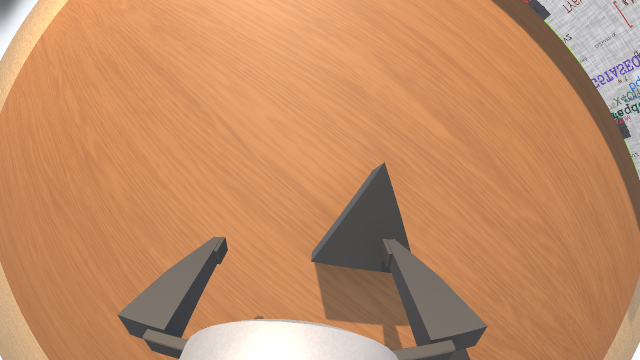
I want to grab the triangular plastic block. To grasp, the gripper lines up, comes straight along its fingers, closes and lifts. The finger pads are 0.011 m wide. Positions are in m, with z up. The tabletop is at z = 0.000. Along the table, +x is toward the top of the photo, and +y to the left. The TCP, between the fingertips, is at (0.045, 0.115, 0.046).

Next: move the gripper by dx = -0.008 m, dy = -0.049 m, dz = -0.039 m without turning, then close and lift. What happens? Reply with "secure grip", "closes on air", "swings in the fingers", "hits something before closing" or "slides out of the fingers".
secure grip

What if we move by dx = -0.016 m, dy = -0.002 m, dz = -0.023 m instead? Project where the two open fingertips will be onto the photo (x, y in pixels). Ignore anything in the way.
(240, 259) and (375, 261)

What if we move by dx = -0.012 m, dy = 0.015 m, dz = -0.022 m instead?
(219, 253) and (353, 258)

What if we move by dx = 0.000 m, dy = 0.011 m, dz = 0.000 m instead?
(212, 242) and (365, 246)

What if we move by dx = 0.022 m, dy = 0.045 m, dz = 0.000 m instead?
(171, 208) and (312, 212)

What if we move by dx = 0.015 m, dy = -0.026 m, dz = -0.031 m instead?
(273, 219) and (403, 219)

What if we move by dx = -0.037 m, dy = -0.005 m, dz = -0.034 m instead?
(248, 282) and (375, 283)

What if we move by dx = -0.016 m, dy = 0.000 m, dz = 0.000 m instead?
(227, 266) and (380, 269)
